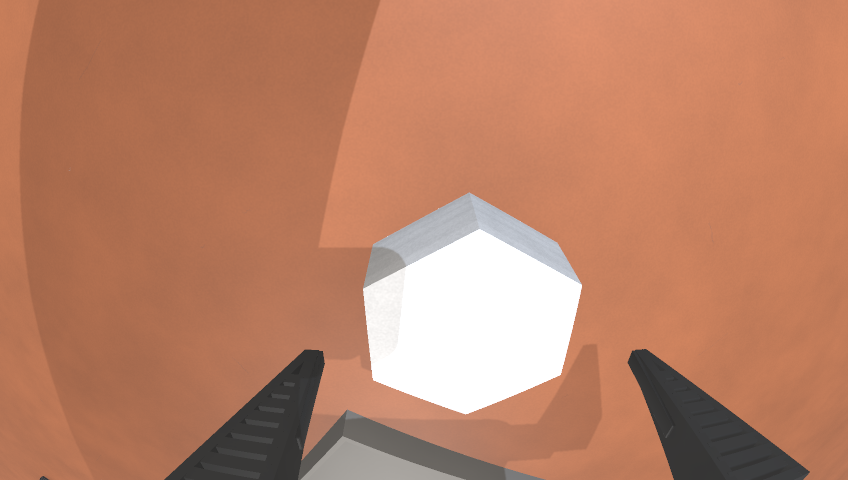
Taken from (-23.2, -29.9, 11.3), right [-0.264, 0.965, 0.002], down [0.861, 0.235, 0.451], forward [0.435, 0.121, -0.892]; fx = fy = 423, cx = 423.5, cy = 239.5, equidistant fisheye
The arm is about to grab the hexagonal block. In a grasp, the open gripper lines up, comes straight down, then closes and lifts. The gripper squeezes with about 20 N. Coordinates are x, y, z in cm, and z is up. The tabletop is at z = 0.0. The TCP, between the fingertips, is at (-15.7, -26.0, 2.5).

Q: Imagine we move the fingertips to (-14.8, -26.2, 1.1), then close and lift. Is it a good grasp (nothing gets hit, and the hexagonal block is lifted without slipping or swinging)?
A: Yes.

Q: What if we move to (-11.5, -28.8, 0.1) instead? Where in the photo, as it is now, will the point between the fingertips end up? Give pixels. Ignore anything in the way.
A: (370, 379)
